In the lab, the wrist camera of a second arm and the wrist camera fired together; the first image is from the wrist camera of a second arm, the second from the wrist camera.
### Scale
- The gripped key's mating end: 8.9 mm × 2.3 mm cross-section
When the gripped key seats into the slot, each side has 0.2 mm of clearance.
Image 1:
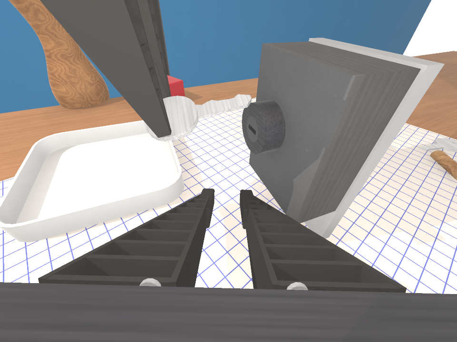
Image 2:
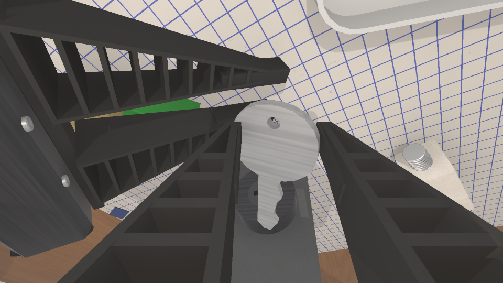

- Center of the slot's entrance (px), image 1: (252, 129)
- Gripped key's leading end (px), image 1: (250, 98)
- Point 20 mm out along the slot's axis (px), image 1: (219, 135)
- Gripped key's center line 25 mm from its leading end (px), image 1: (204, 109)
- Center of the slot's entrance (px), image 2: (263, 192)
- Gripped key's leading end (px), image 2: (268, 226)
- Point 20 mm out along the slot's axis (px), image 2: (256, 166)
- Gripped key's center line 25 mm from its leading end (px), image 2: (271, 183)
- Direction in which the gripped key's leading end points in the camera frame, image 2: [0.00, 0.81, 0.58]
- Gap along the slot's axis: 0.1 cm
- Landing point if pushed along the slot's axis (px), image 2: (268, 228)
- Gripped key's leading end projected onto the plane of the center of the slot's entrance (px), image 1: (253, 98)
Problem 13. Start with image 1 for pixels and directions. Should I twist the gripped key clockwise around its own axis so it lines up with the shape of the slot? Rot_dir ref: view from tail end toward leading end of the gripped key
No
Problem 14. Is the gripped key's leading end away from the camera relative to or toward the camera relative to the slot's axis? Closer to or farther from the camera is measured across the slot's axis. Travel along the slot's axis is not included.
Toward
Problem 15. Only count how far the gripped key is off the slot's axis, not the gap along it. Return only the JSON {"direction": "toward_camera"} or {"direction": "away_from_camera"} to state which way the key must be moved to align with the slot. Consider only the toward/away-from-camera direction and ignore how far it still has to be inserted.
{"direction": "away_from_camera"}
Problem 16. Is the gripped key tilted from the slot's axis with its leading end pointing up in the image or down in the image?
Up
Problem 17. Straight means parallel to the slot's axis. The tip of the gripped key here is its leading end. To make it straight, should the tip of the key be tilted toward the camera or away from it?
The tip should be tilted 14° away from the camera.
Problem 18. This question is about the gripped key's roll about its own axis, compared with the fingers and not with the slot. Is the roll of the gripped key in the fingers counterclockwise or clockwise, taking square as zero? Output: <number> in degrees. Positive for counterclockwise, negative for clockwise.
-22
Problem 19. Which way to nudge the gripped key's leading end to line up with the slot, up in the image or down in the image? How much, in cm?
1.6 cm down
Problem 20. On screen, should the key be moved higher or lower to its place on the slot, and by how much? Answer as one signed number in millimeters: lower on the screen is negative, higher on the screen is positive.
-16 mm
